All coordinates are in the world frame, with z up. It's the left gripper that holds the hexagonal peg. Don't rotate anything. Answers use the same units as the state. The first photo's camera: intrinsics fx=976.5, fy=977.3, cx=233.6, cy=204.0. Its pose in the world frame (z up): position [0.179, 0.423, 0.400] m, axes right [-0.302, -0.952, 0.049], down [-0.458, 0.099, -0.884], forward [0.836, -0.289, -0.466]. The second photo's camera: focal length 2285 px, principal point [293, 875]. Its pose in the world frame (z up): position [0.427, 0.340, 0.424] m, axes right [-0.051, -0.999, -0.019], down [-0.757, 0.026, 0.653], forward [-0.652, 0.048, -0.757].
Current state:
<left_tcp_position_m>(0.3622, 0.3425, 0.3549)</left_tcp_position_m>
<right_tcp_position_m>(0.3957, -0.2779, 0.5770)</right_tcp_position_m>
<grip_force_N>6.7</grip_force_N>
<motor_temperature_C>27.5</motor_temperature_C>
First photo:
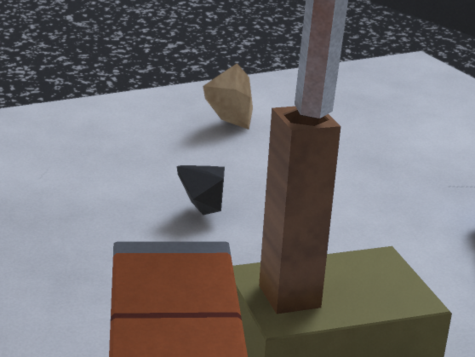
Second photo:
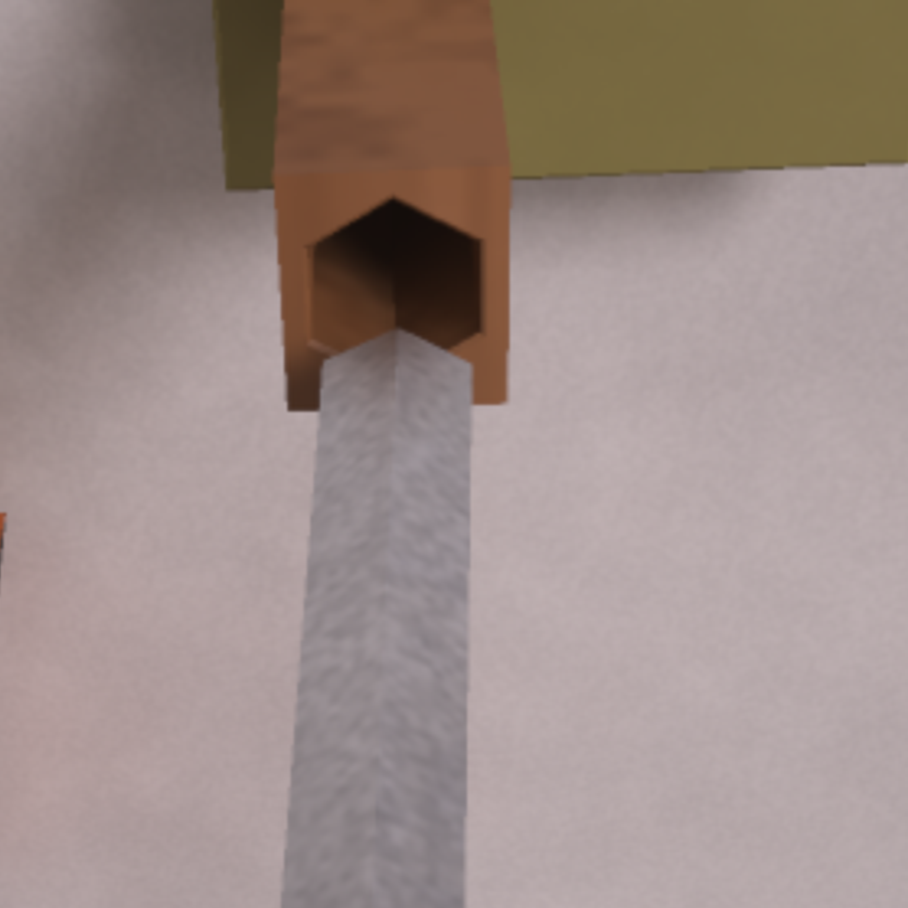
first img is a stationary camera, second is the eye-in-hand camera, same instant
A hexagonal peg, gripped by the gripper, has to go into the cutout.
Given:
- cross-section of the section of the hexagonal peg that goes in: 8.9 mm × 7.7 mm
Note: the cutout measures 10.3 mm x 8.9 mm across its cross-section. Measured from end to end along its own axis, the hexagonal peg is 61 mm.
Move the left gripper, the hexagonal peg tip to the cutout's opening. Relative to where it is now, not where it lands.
(0.0038, 0.0000, -0.0034)

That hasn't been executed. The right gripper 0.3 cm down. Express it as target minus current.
(0.0000, 0.0000, -0.0030)

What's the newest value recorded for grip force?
6.7 N
